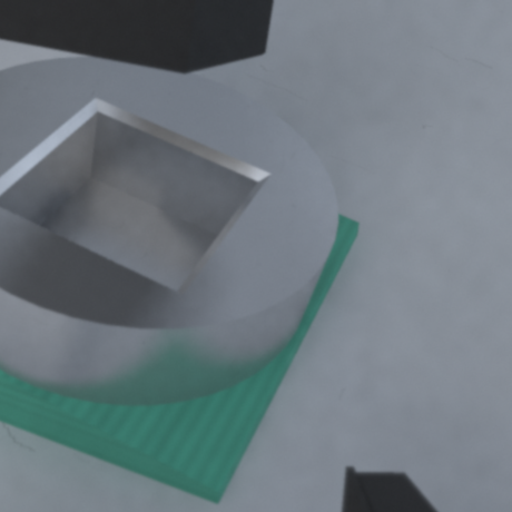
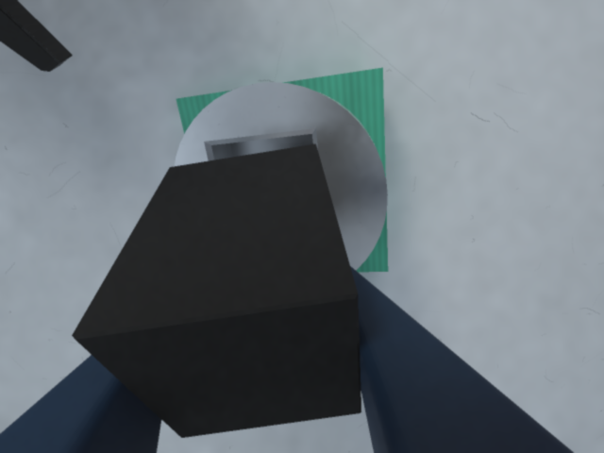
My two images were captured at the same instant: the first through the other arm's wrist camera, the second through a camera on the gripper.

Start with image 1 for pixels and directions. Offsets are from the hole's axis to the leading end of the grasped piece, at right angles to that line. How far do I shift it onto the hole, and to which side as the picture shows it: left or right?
5.1 mm to the right
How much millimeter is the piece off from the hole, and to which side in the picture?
5.1 mm to the left
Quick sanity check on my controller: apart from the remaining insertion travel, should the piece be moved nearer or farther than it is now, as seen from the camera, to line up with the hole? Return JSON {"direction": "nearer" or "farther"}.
{"direction": "nearer"}
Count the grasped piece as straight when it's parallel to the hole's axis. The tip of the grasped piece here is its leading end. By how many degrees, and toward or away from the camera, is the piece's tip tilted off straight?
22 degrees, toward the camera.
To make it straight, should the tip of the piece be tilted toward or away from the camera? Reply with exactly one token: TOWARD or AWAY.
AWAY
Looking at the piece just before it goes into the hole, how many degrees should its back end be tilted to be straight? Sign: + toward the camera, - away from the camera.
+22°
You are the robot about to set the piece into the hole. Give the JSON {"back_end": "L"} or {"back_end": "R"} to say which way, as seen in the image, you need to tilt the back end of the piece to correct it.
{"back_end": "R"}
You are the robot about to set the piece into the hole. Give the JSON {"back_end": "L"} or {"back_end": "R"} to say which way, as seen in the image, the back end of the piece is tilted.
{"back_end": "L"}
